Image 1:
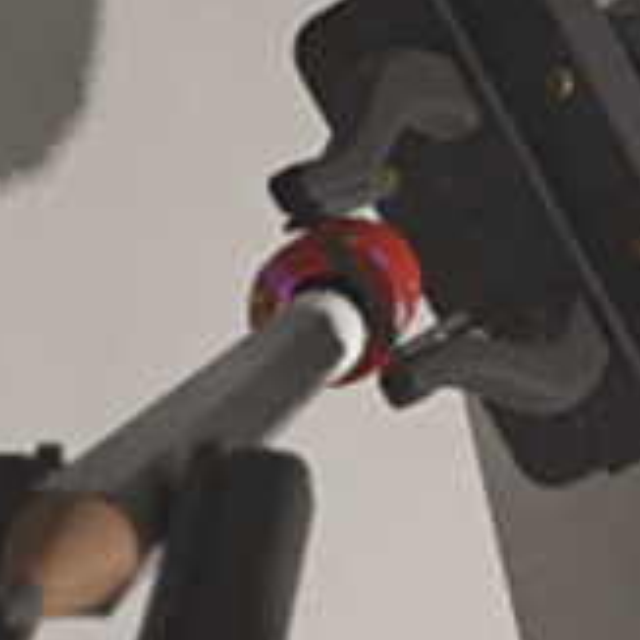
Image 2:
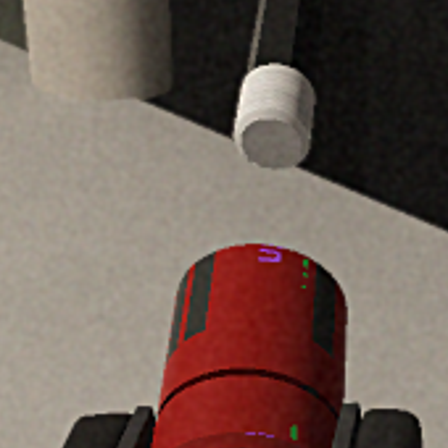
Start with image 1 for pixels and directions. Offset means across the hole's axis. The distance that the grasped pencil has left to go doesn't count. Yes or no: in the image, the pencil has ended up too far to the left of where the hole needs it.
No
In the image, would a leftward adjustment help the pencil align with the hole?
Yes
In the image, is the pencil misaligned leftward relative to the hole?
No
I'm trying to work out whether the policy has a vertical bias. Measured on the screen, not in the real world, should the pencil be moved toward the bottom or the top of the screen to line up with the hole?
Bottom
